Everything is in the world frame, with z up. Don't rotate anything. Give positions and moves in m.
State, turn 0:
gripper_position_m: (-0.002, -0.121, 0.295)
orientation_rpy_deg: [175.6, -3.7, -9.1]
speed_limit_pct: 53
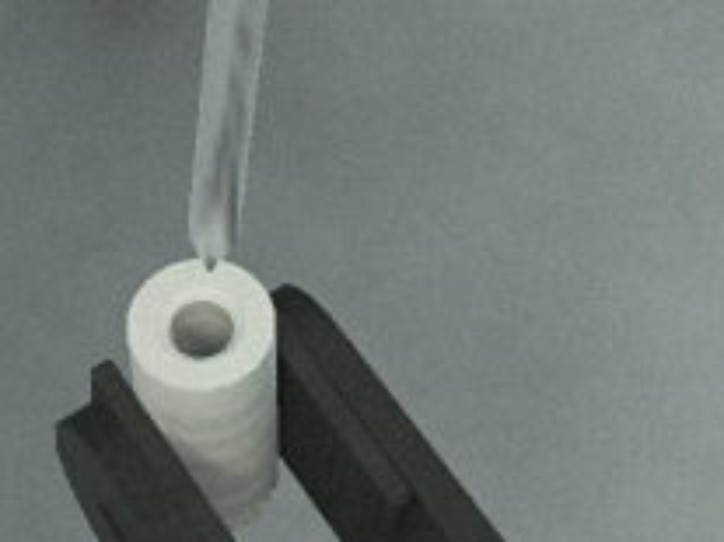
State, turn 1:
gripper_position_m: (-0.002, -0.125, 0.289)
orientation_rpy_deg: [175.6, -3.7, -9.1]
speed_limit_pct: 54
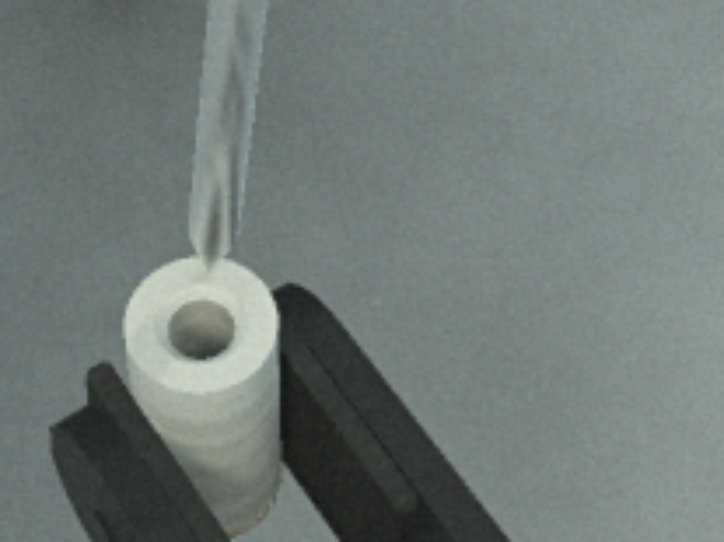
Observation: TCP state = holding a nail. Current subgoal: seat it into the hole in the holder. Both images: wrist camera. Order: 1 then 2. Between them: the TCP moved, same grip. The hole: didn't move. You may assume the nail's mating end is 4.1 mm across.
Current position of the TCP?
(-0.002, -0.125, 0.289)
